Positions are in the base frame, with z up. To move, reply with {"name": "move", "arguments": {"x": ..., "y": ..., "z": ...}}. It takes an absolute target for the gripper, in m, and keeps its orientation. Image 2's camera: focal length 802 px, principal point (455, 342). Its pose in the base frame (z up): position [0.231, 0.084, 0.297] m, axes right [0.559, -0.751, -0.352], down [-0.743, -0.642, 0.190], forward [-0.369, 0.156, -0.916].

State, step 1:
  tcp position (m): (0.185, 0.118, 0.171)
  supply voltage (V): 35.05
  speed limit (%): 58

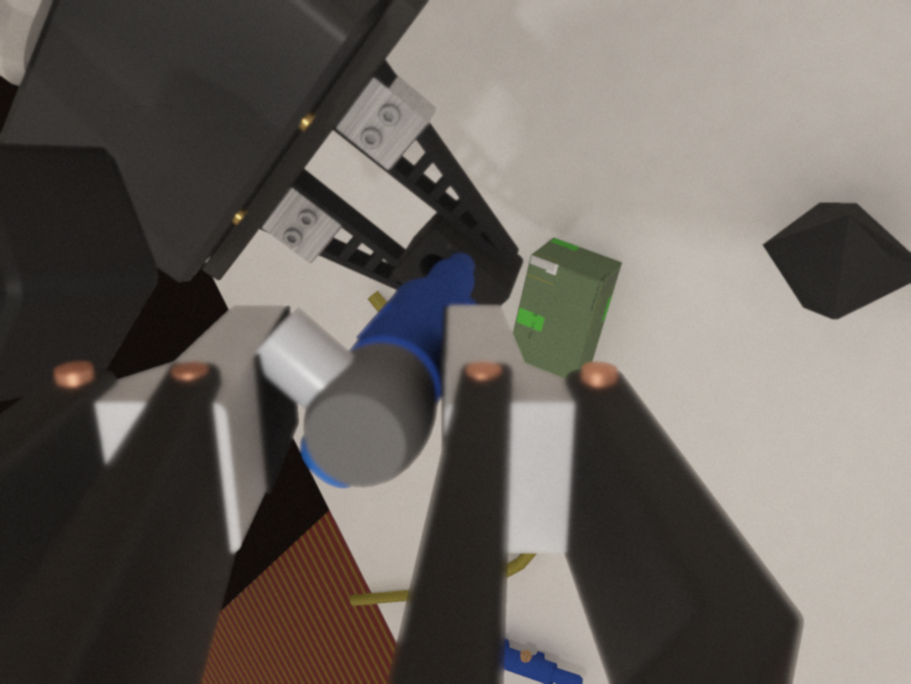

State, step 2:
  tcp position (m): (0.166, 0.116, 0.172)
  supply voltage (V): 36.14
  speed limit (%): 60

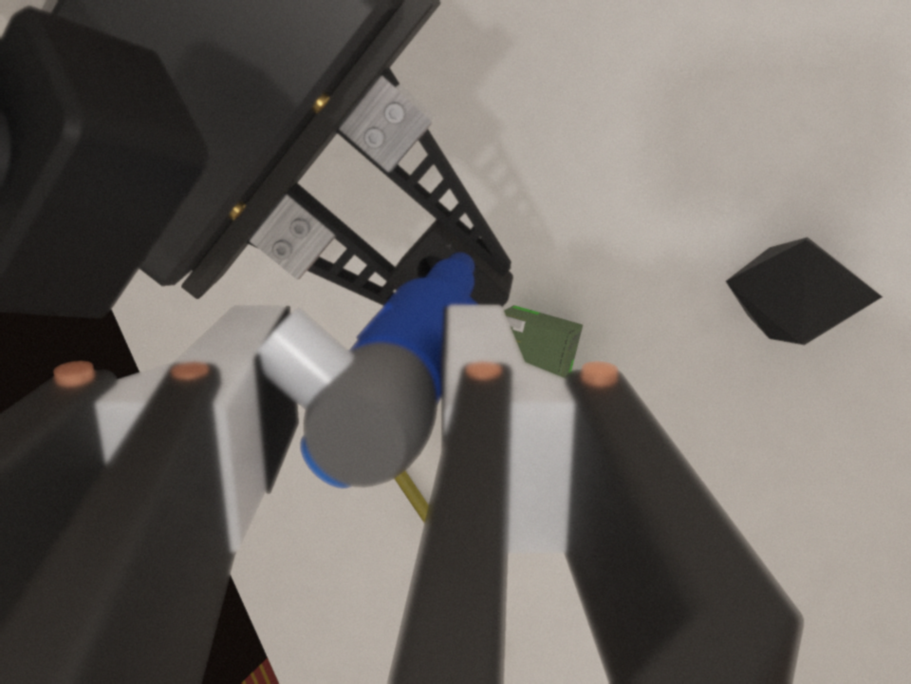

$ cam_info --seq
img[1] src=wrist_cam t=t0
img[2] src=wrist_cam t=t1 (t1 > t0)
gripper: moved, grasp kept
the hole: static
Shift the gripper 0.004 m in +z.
{"name": "move", "arguments": {"x": 0.166, "y": 0.116, "z": 0.176}}
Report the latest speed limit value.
60%
